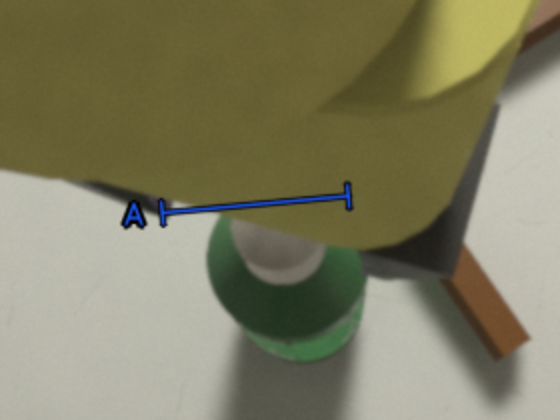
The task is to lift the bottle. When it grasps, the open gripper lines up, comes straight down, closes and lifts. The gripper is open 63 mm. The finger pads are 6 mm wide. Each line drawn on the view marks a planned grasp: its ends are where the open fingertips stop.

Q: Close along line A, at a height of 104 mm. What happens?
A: It slips out as the fingers close.
